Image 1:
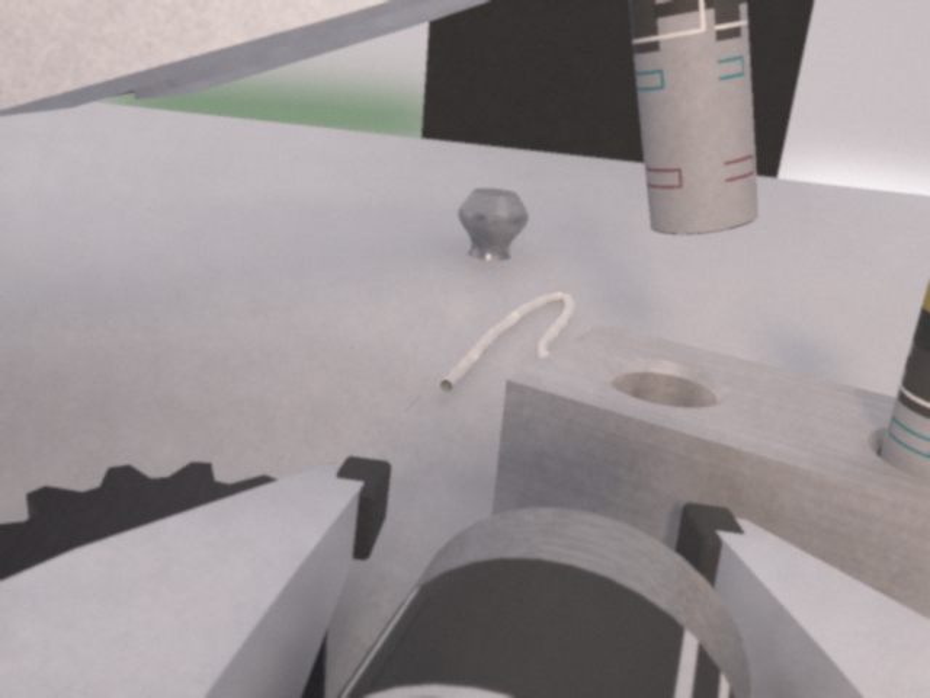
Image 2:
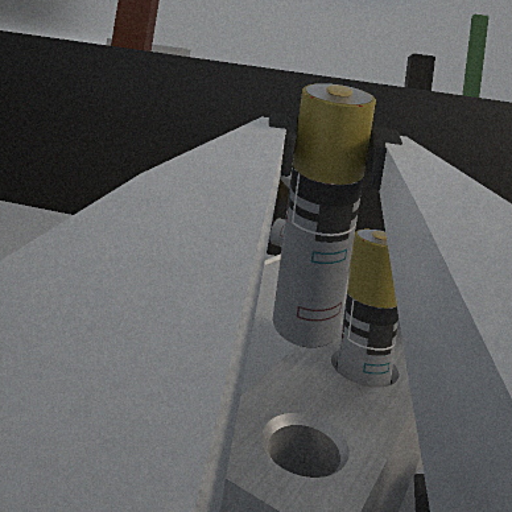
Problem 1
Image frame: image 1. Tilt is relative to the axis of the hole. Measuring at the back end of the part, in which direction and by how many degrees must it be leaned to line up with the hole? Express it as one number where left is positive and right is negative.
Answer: -14°
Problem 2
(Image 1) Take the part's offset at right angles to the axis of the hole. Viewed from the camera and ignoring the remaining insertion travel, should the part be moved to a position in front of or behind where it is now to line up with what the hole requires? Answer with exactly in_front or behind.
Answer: in_front
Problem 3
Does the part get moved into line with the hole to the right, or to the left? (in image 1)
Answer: left
